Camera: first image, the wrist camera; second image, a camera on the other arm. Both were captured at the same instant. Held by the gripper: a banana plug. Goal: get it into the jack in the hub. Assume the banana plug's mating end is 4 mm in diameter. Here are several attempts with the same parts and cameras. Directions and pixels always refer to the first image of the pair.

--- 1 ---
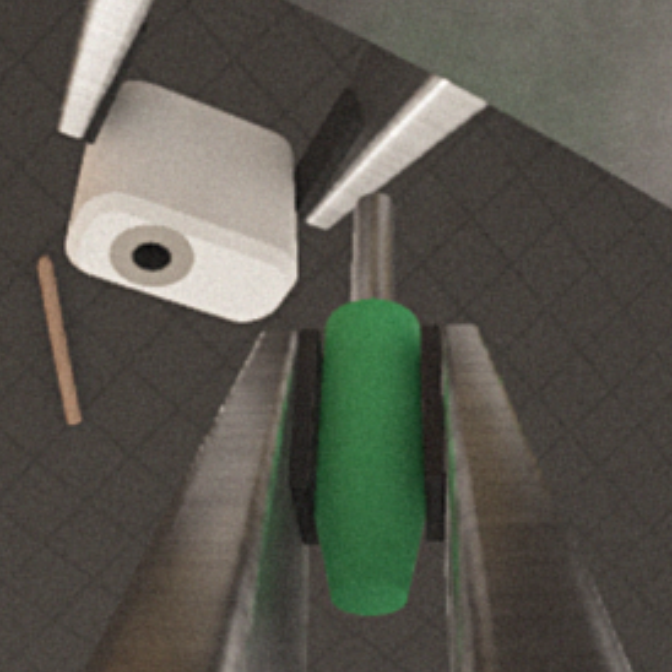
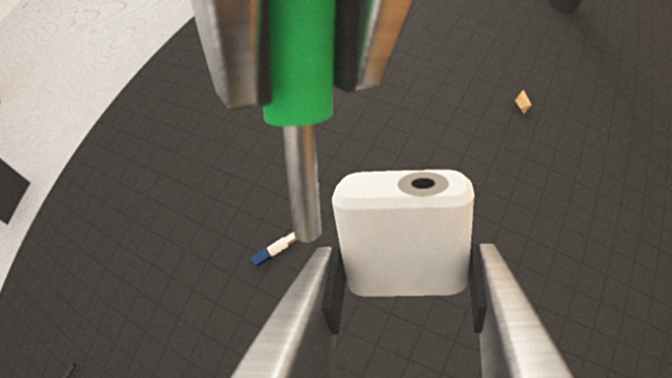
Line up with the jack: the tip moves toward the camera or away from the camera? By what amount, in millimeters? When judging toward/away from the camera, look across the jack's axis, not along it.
9.5 mm away
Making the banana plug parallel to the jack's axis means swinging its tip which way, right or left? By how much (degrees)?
6 deg left
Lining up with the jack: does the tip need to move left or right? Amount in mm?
23.5 mm left
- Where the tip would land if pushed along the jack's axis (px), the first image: [372, 188]

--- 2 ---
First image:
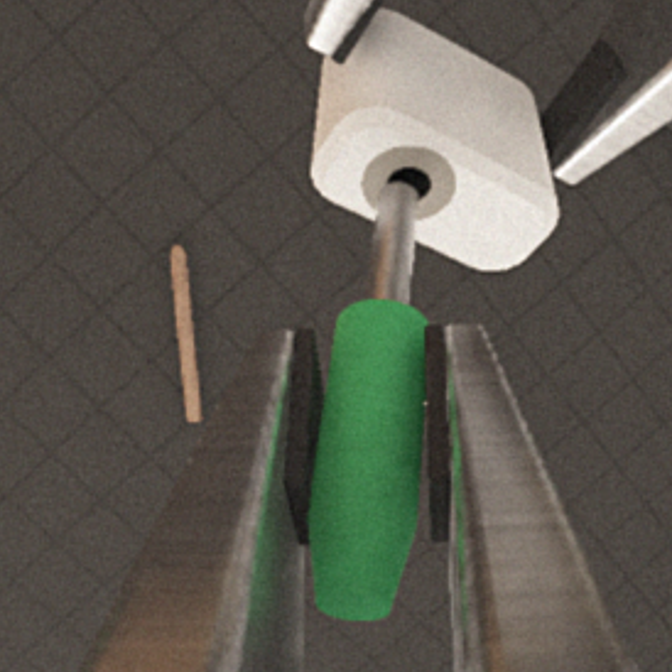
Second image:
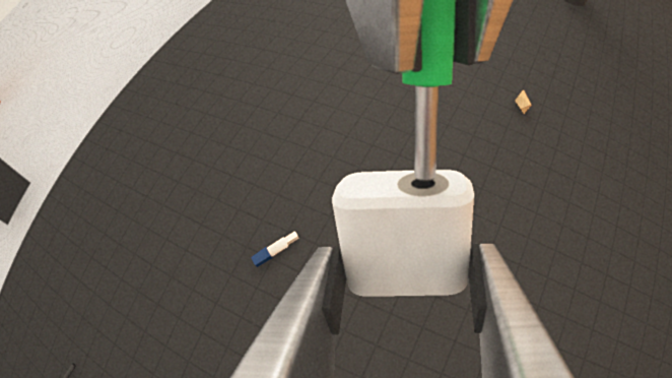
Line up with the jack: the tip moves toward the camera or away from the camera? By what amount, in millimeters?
0.9 mm toward
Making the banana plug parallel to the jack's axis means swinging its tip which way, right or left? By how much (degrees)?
5 deg left
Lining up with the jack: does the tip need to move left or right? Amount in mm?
1.0 mm right
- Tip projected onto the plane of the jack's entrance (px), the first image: [398, 191]

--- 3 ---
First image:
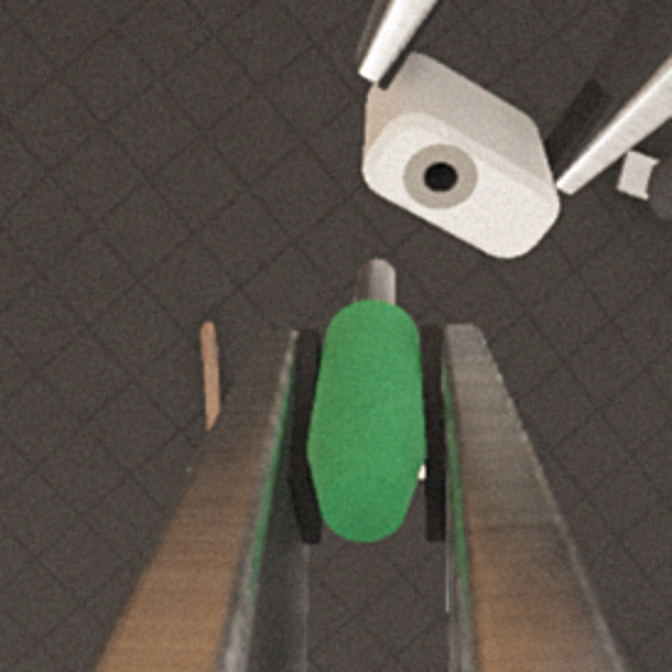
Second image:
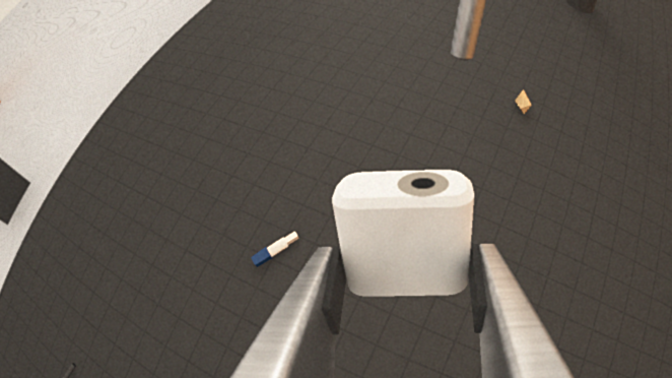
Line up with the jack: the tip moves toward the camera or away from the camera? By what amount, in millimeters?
0.6 mm away
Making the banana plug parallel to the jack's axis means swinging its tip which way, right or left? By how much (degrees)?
0 deg
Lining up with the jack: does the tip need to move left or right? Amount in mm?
7.8 mm right
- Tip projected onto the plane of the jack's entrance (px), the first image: [378, 175]

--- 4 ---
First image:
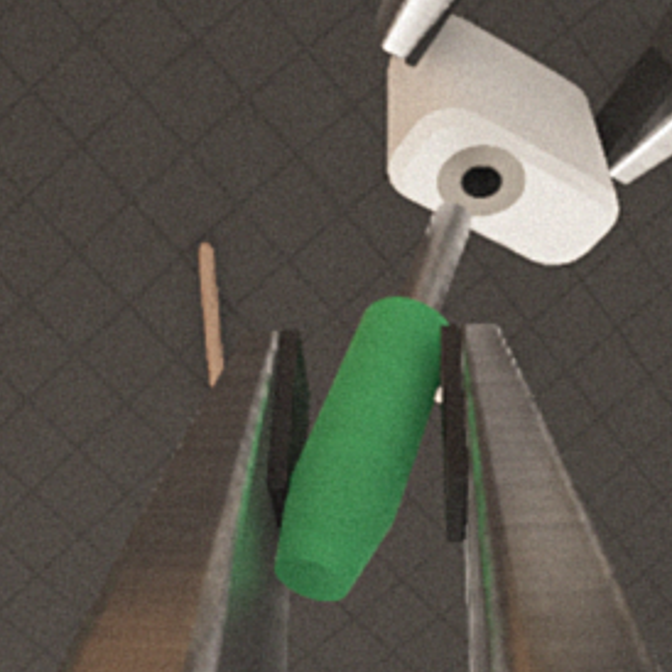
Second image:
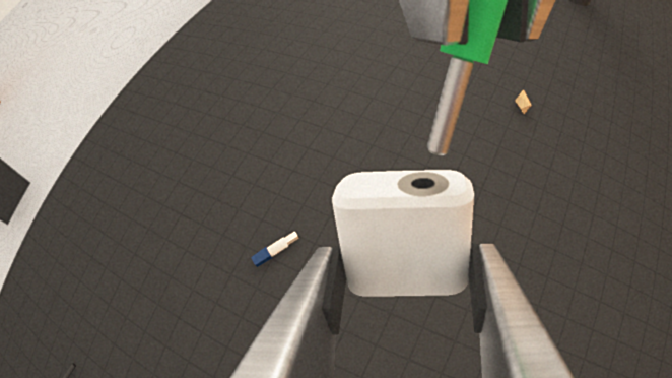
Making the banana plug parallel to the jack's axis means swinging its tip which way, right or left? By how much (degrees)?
16 deg left
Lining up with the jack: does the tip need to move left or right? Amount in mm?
3.2 mm right
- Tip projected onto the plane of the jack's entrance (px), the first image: [451, 183]

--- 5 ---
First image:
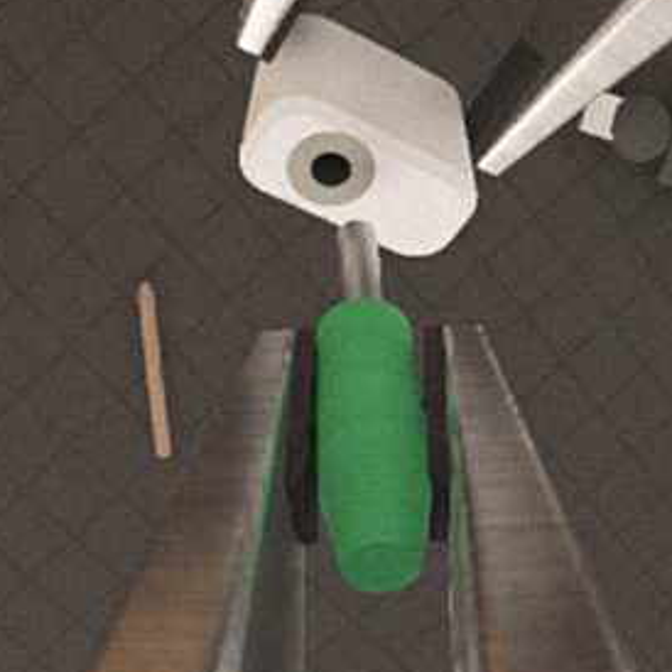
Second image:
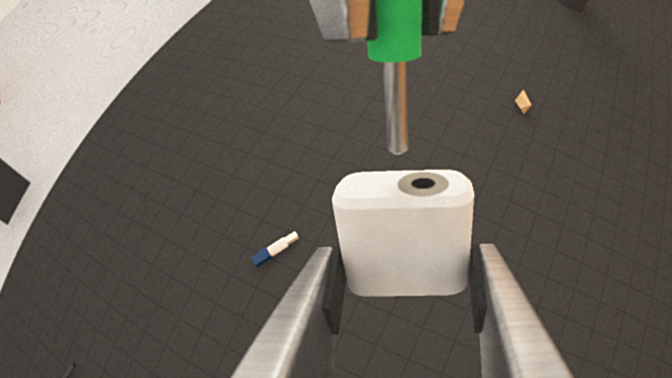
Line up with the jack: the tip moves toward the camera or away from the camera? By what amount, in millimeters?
4.1 mm toward
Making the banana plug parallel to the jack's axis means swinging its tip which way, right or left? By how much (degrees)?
2 deg right
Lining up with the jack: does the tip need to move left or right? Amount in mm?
2.8 mm left
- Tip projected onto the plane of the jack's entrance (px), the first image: [356, 201]

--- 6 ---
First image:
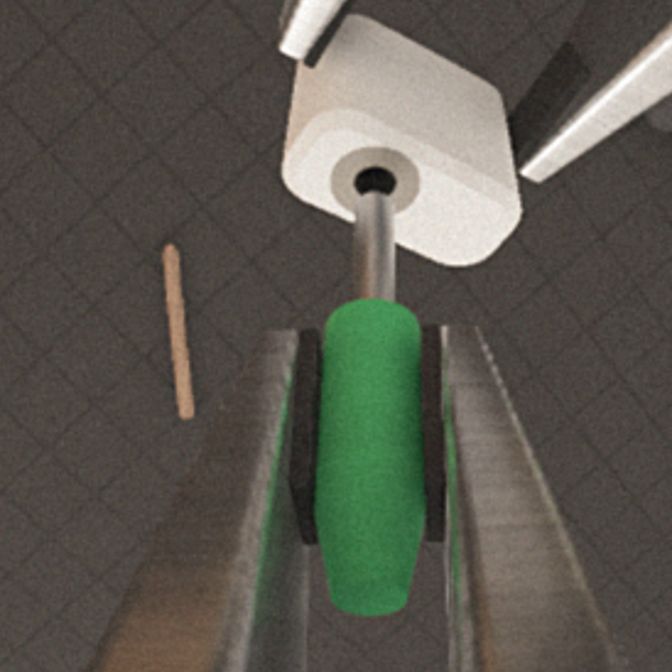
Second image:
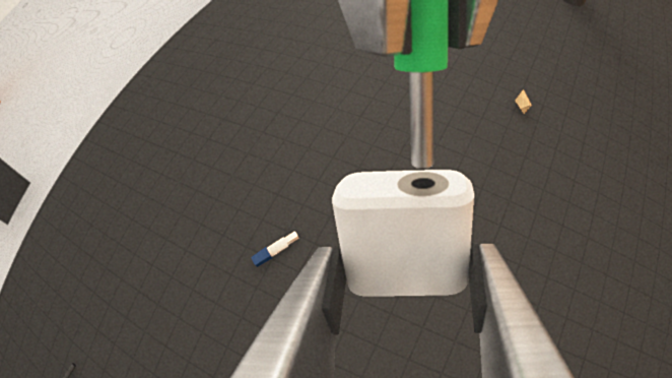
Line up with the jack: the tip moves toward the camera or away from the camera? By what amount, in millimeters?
0.0 mm
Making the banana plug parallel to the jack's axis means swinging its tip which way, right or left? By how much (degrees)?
0 deg
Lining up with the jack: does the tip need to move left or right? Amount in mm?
0.0 mm
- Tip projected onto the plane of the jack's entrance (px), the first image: [375, 183]
